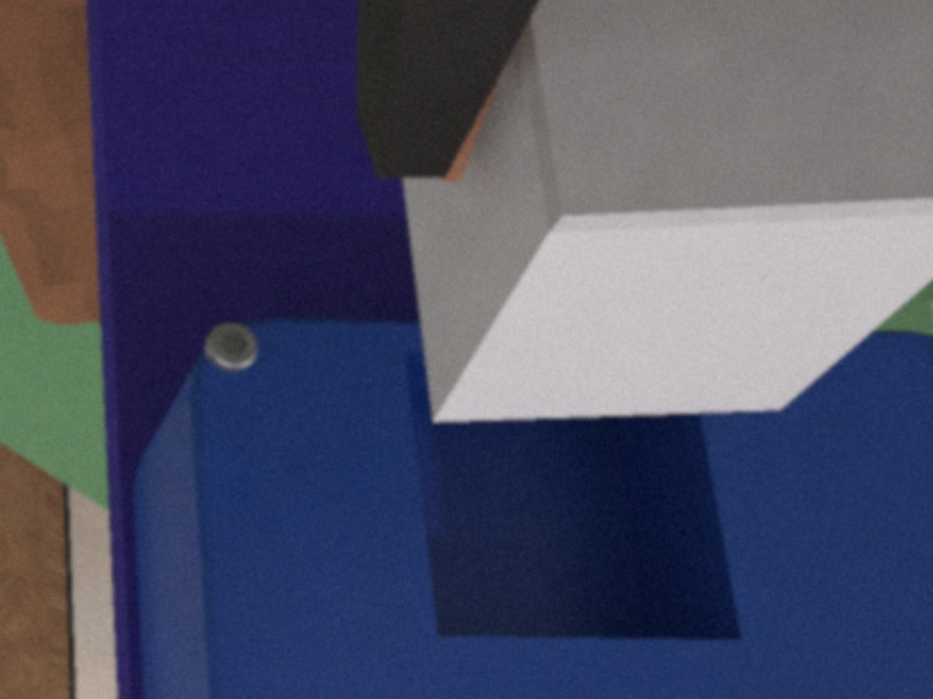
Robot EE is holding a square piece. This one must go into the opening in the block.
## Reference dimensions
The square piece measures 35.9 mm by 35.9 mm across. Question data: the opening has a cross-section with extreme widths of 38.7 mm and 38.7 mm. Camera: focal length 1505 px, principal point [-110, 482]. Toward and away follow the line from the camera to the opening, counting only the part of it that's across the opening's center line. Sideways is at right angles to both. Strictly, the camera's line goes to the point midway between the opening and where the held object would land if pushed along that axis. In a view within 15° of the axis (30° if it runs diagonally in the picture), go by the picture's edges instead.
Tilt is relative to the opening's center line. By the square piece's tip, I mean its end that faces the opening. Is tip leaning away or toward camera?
away
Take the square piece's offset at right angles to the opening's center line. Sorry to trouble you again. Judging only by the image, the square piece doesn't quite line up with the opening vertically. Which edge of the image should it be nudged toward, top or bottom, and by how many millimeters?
Bottom, 19.2 mm
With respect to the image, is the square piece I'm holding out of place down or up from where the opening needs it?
up
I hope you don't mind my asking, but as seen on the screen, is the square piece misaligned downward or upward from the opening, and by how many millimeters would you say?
Upward, 19.2 mm
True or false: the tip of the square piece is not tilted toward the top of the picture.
True
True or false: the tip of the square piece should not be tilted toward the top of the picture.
False
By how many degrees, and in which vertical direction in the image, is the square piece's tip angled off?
5.7° down
